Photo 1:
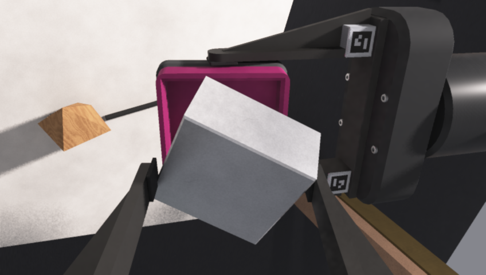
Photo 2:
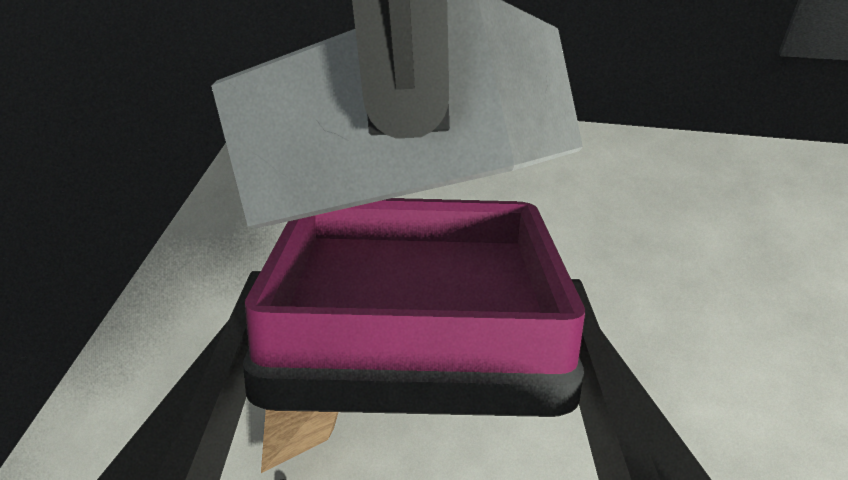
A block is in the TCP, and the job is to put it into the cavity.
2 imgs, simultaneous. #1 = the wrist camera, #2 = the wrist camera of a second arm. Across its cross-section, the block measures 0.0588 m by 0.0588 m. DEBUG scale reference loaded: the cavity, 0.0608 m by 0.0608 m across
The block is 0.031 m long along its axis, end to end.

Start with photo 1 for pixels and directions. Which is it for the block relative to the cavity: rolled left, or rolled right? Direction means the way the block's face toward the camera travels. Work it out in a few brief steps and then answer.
Across its leading end, its midline runs from (188, 119) to (289, 168)
Matched to the cavity, that would run from (186, 136) to (295, 152)
So it's rolled about 24° right
So: Right
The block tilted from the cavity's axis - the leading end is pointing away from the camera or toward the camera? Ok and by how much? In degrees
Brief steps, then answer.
Leading end at (239, 144)
30 mm back along its center line: (225, 187)
If it were straight, that would be at (245, 175)
The difference has a component of 12.0 px away from the camera
At about 1.91 px/mm, that's 12.0 / 1.91 = 6.3 mm
Its tail end leans asin(6.3 / 30) = 12° that way, so its leading end points toward the camera
So: Toward, 12°
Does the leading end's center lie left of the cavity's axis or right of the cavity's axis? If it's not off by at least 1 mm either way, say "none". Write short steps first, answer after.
Leading end at (239, 144), cavity at (224, 134)
Gap along the axis ≈ 18.0 mm
Pushed straight in, it lands at (236, 129)
Its miss has a component of 13.5 px right
Scale that way ≈ 1.8 px/mm
Offset = 13.5 / 1.8 = 7.5 mm
So: Right
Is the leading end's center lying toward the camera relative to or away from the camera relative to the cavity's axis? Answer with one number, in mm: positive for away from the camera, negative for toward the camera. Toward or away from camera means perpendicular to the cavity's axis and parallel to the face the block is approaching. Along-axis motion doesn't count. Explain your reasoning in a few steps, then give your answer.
Photo 1: leading end at (239, 144), cavity at (224, 134)
Photo 2: leading end at (431, 186), cavity at (417, 245)
Let g be the gap along the axis, d the offset away from photo 1's camera, and s the offset to the right in photo 1
s ≈ 7.5 mm
In photo 1 it looks 5.8 mm out along the axis: 0.43 g + 0.9 d - 0.04 s = 5.8
In photo 2 it looks 13.6 mm out along the axis: 0.92 g - 0.06 d - 0.4 s = 13.6
Solving: g = 17.9 mm, d = -1.8 mm
So: -1.8
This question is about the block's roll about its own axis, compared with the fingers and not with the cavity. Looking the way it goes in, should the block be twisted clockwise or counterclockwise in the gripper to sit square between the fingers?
It should be twisted counterclockwise in the gripper.
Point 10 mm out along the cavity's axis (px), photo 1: (224, 142)
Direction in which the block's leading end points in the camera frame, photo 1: [0.21, -0.63, 0.75]
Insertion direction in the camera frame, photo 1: [-0.10, -0.43, 0.90]
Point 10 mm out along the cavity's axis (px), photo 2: (418, 207)
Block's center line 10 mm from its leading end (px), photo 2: (421, 143)
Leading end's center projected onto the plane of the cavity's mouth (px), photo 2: (428, 257)
